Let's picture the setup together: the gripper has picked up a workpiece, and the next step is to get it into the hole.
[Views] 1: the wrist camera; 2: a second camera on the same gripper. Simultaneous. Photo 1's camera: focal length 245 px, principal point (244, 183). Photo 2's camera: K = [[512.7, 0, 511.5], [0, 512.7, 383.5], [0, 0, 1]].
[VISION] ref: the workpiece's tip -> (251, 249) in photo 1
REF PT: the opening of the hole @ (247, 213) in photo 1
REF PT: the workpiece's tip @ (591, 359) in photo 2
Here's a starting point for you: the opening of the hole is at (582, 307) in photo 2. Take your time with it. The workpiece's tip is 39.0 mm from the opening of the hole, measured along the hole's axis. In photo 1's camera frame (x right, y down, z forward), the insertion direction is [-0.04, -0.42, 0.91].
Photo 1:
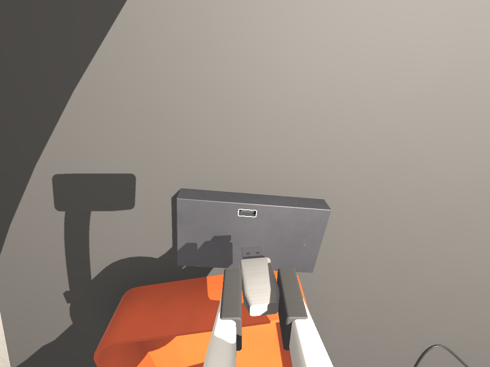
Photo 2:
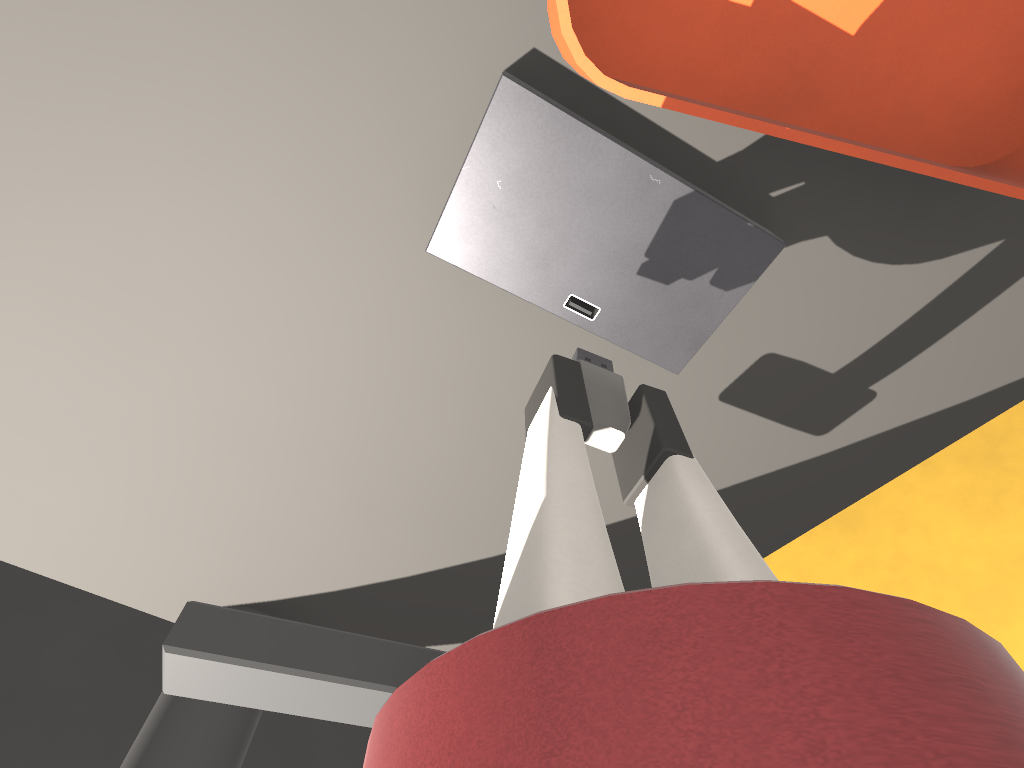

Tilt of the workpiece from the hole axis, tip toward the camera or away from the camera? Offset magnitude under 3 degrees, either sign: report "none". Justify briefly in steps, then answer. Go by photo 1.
Tip at (251, 249)
30 mm back along its center line: (260, 292)
If it were straight, that would be at (255, 292)
The difference has a component of 0.6 px away from the camera
At about 1.53 px/mm, that's 0.6 / 1.53 = 0.4 mm
Its tail end leans asin(0.4 / 30) = 1° that way, so its tip points toward the camera
Final answer: none

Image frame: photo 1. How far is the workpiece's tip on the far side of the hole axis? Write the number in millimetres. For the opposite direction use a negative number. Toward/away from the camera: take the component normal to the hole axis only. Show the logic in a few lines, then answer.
Photo 1: tip at (251, 249), hole at (247, 213)
Photo 2: tip at (591, 359), hole at (582, 307)
Let g be the gap along the axis, d the offset away from photo 1's camera, and s the offset to the right in photo 1
s ≈ 0.6 mm
In photo 1 it looks 21.1 mm out along the axis: 0.53 g + 0.85 d = 21.1
In photo 2 it looks 16.4 mm out along the axis: 0.44 g - 0.76 d - 0.47 s = 16.4
Solving: g = 38.9 mm, d = 0.6 mm
Final answer: +0.6

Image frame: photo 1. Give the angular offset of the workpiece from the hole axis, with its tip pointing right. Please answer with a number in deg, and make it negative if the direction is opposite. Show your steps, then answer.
Tip at (251, 249)
30 mm back along its center line: (260, 292)
If it were straight, that would be at (255, 292)
The difference has a component of 5.2 px right
At about 2.14 px/mm, that's 5.2 / 2.14 = 2.4 mm
Its tail end leans asin(2.4 / 30) = 5° that way, so its tip points left
Final answer: -5

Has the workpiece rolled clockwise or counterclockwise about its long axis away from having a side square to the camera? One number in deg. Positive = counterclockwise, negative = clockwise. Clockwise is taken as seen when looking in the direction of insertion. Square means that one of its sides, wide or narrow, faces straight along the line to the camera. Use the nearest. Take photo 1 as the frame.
-10

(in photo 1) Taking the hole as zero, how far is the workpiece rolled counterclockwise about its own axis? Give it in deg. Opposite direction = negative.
+6

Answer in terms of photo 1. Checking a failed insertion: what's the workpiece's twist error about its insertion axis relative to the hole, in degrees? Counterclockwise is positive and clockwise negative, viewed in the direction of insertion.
6°
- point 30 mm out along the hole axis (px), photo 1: (249, 239)
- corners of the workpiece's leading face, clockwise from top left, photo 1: (241, 247), (261, 245), (261, 251), (241, 253)
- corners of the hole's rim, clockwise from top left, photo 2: (571, 295), (599, 309), (592, 319), (564, 305)
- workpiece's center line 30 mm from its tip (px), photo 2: (596, 414)
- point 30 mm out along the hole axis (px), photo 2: (590, 347)
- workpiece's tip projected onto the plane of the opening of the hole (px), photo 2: (580, 306)
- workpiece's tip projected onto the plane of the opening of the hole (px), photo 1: (248, 213)

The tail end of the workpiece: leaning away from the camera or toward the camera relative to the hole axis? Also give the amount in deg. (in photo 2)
toward, 3 degrees

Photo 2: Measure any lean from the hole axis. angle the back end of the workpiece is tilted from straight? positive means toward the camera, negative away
+3°
